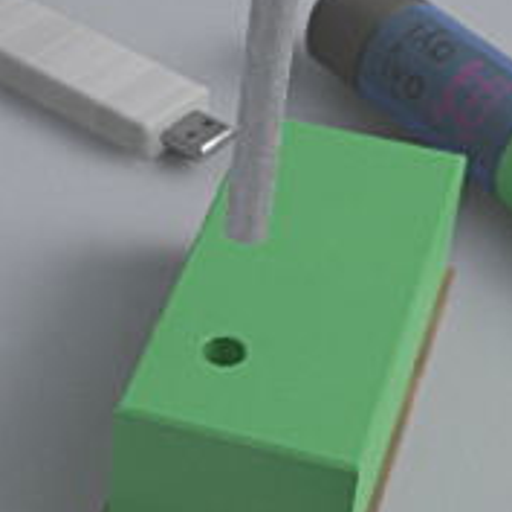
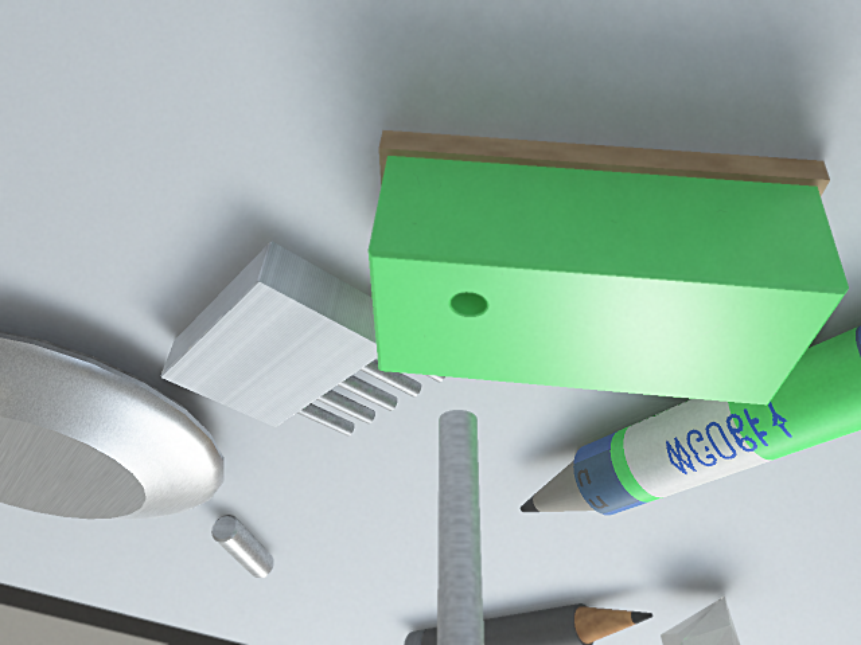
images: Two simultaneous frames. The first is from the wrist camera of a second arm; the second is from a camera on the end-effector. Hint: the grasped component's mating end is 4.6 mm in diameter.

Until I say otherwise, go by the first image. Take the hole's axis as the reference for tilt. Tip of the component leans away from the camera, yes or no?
No
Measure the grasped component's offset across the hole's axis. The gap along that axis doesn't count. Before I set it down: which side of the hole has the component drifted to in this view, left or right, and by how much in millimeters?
Right, 1 millimeter
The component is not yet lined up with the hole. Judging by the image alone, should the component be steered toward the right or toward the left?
Toward the left
